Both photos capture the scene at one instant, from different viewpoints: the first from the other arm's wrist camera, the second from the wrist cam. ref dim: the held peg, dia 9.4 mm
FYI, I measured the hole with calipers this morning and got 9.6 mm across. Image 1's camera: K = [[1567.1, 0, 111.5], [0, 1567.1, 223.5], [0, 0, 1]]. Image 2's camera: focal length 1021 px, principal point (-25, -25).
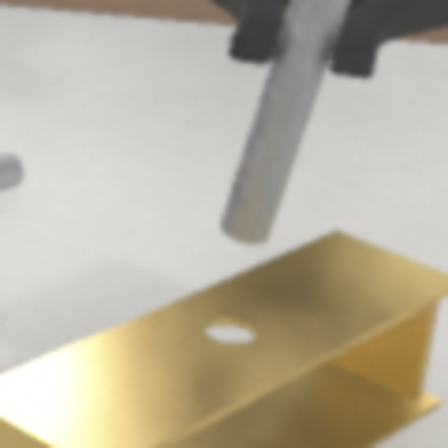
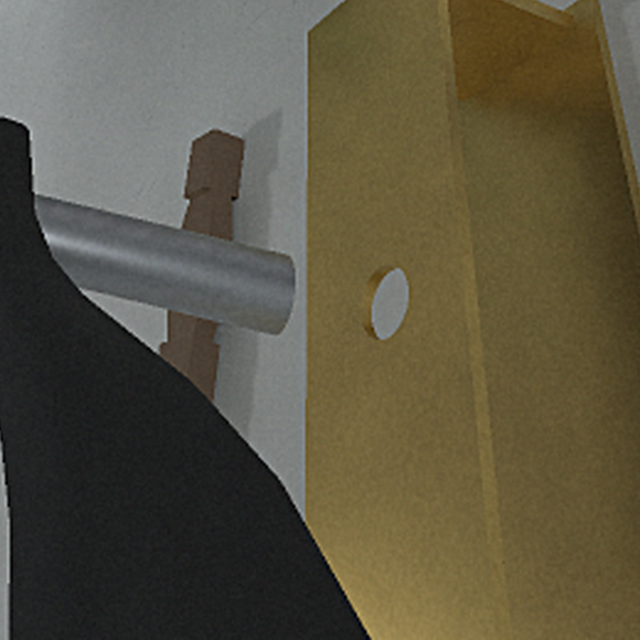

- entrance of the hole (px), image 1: (230, 329)
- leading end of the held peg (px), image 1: (244, 230)
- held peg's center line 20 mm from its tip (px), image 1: (274, 137)
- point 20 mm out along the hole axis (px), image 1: (242, 231)
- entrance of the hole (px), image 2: (383, 301)
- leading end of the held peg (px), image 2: (280, 294)
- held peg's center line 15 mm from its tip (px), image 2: (156, 264)
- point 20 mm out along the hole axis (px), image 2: (243, 251)
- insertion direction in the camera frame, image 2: [0.92, 0.35, 0.14]
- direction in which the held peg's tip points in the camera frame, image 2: [0.97, 0.23, -0.01]
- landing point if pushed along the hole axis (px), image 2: (405, 338)
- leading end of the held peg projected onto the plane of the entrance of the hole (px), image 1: (234, 313)
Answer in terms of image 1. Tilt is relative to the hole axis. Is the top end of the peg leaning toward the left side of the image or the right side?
Right side
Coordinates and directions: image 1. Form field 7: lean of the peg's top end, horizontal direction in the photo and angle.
Right, 10°
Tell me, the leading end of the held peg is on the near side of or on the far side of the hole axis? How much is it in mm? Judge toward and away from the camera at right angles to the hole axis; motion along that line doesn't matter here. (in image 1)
6.9 mm to the far side
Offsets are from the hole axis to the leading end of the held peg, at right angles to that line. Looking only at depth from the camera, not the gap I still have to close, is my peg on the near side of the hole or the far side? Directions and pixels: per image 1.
It's on the far side.
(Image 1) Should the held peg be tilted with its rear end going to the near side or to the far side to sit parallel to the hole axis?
far side
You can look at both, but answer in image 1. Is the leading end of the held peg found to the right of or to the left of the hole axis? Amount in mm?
0.2 mm right
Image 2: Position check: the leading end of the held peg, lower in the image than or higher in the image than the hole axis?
lower
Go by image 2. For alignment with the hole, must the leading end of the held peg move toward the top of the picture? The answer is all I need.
yes
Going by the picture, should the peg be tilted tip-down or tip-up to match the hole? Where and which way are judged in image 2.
tip-down
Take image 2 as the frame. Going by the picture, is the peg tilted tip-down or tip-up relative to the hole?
tip-up
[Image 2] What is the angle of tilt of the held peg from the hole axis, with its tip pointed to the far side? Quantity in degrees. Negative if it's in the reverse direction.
-10
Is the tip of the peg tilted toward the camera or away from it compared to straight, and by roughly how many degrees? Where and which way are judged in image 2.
Toward the camera, 10°
